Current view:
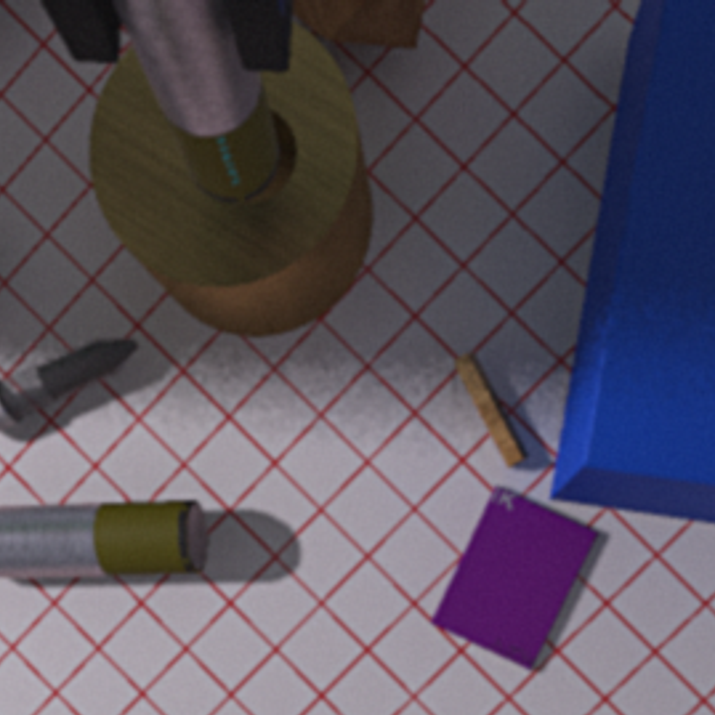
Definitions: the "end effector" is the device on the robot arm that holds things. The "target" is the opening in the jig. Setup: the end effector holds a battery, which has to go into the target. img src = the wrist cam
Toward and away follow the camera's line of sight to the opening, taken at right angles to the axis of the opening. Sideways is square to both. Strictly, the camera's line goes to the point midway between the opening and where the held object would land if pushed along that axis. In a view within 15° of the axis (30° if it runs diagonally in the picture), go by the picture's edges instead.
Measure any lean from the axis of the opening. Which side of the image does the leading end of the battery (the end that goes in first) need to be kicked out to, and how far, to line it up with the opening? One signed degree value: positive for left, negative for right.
-4°
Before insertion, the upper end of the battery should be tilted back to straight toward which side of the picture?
Left
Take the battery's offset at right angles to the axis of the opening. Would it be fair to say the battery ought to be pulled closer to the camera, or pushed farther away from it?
pushed
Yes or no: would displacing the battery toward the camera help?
No
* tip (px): (232, 156)
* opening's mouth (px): (249, 153)
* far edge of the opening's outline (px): (229, 110)
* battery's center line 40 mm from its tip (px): (190, 31)
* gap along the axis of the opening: 13.0 mm
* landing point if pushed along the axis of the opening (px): (247, 184)
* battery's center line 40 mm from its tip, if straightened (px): (173, 36)
